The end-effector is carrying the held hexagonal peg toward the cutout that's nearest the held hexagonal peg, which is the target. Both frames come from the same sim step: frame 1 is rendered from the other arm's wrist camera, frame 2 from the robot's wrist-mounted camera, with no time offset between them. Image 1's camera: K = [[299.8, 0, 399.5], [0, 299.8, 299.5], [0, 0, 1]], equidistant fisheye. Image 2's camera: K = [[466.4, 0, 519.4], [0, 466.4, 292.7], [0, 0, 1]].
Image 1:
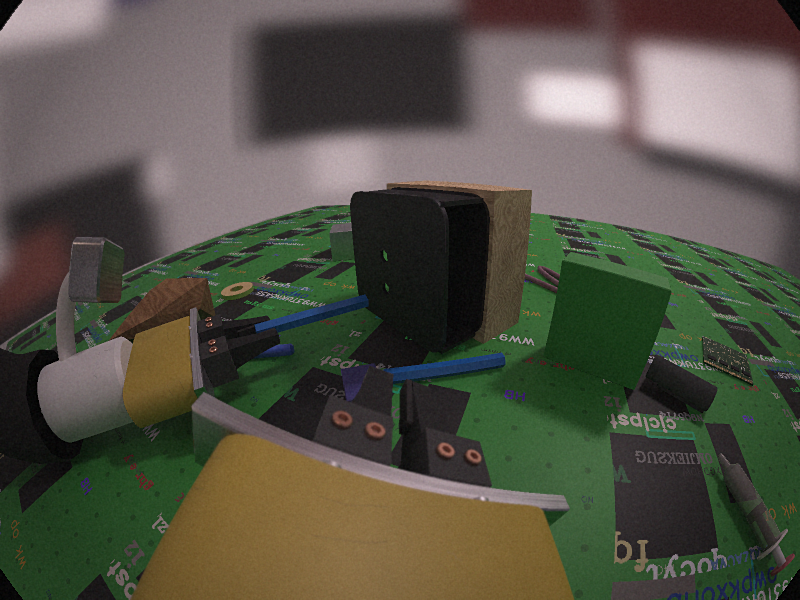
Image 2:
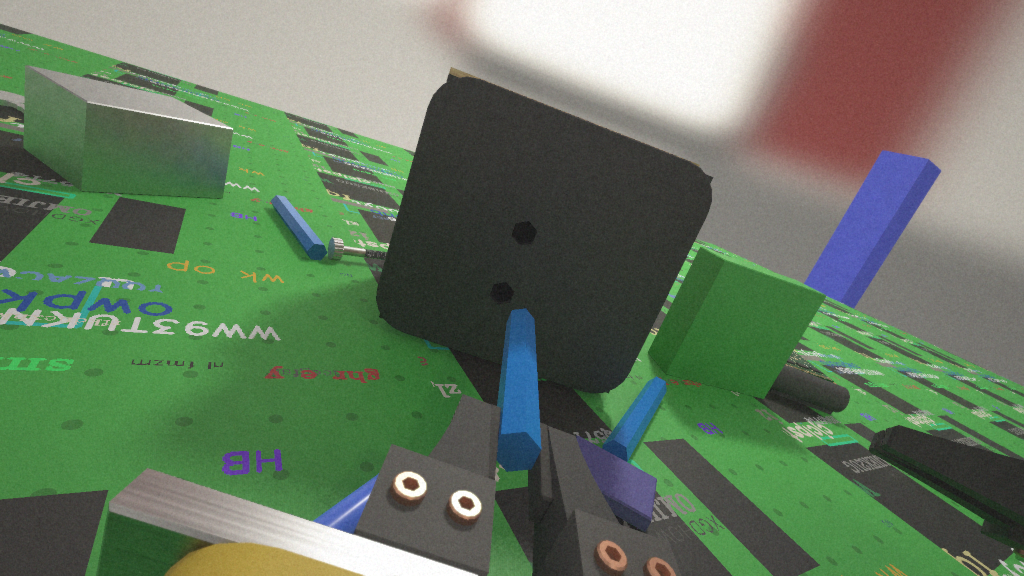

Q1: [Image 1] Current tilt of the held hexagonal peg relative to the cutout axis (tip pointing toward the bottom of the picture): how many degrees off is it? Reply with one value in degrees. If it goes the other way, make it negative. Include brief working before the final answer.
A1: Tip at [365, 300]
50 mm back along its center line: [299, 319]
If it were straight, that would be at [300, 322]
The difference has a component of 3.4 px toward the top of the picture
At about 1.53 px/mm, that's 3.4 / 1.53 = 2.2 mm
Its back end leans asin(2.2 / 50) = 3° that way, so its tip points toward the bottom of the picture
Answer: +3
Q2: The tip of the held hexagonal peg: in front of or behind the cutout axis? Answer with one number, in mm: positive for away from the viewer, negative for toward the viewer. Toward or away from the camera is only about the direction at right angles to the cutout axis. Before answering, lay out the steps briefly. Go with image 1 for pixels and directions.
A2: Image 1: tip at [365, 300], cutout at [385, 289]
Image 2: tip at [520, 320], cutout at [502, 293]
Let g be the gap along the axis, d the offset away from image 1's camera, and s the offset downward in image 1
s ≈ 3.7 mm
In image 1 it looks 16.5 mm out along the axis: 0.87 g + 0.49 d = 16.5
In image 2 it looks 8.1 mm across the axis (right is positive): -0.96 d + 0.27 s = 8.1
Solving: g = 23.1 mm, d = -7.4 mm
Answer: -7.4
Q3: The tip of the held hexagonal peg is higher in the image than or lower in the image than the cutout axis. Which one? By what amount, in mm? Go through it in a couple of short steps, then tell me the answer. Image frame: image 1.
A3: Tip at [365, 300], cutout at [385, 289]
Gap along the axis ≈ 23.2 mm
Pushed straight in, it lands at [391, 292]
Its miss has a component of 4.8 px toward the bottom of the picture
Scale that way ≈ 1.31 px/mm
Offset = 4.8 / 1.31 = 3.7 mm
Answer: 3.7 mm lower
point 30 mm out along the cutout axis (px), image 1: [351, 300]
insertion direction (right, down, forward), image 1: [0.81, -0.28, 0.52]
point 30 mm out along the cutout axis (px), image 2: [498, 320]
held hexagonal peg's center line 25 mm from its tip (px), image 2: [519, 347]
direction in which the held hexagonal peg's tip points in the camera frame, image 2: [0.01, -0.28, 0.96]
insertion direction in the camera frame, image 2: [0.01, -0.32, 0.95]
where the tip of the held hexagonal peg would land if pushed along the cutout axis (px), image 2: [520, 299]
